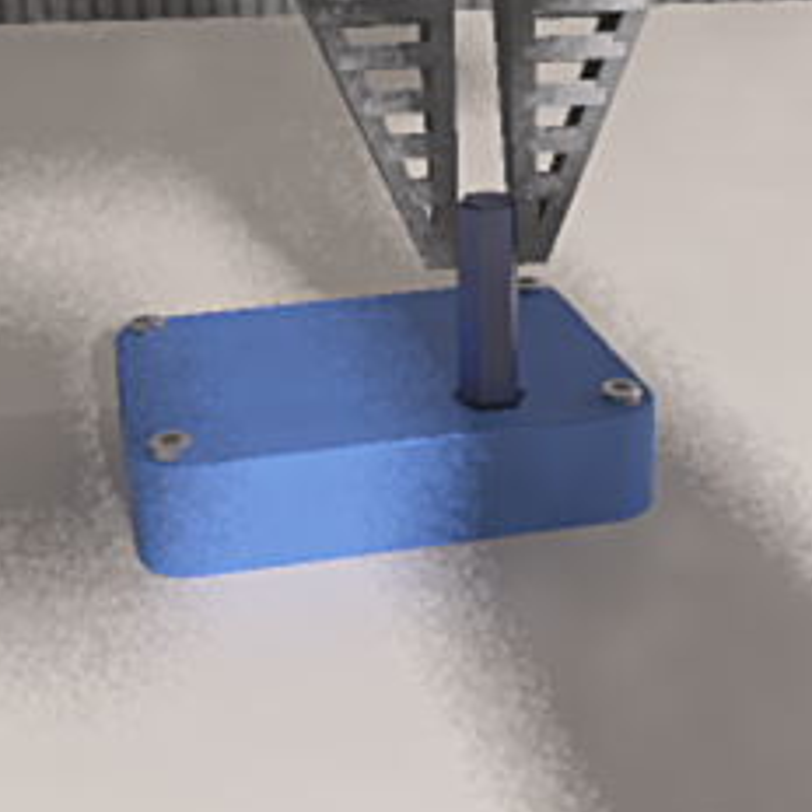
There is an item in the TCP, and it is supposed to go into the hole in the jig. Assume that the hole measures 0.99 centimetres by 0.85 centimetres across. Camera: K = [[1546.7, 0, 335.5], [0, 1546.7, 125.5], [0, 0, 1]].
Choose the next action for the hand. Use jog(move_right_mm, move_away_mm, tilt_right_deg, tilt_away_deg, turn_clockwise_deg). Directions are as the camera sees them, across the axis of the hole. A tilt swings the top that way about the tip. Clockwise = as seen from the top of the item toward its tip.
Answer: jog(0.1, -0.2, 0, 0, 0)
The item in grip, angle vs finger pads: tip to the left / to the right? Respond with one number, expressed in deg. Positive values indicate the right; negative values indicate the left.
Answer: 0
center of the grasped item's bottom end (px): [488, 394]
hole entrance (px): [489, 395]
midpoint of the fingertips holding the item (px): [486, 265]
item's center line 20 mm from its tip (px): [487, 265]
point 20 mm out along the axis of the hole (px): [488, 267]
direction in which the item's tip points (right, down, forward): [0.03, 0.97, 0.26]
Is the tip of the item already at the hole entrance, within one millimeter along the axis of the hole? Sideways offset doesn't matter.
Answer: yes
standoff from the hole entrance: 0.2 mm
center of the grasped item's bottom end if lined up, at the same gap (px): [489, 394]
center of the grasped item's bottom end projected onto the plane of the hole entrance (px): [488, 395]
